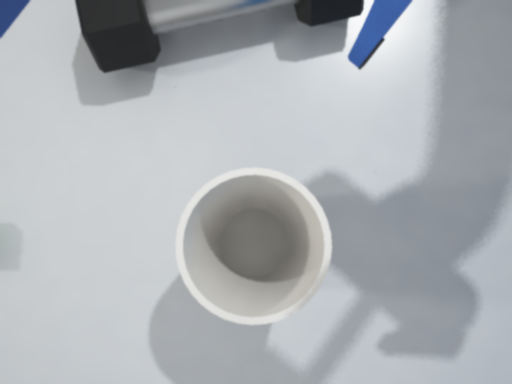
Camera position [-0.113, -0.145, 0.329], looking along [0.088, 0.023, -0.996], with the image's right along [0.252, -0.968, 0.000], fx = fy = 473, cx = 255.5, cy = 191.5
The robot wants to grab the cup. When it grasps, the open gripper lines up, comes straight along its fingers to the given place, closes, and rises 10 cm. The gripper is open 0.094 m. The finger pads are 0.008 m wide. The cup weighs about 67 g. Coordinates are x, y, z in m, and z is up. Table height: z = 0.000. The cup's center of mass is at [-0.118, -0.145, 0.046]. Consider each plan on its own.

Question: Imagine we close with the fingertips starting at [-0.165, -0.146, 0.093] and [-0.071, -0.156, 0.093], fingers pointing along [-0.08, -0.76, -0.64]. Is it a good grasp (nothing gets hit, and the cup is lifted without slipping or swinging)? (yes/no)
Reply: yes

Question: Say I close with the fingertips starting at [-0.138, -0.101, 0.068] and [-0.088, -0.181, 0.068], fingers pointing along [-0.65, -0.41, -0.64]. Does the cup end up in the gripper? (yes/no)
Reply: yes

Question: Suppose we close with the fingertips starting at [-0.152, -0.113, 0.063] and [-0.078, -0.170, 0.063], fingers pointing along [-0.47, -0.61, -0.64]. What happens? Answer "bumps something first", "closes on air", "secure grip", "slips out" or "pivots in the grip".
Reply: secure grip

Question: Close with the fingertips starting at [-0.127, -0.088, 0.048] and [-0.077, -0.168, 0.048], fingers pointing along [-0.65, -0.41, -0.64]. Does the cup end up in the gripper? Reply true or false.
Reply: false

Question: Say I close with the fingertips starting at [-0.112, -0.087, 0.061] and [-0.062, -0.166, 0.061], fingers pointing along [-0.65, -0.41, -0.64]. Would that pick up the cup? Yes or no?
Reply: No

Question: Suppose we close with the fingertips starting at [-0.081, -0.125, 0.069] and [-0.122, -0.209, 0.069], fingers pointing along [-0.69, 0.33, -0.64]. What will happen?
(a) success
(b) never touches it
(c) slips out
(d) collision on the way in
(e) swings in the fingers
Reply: c
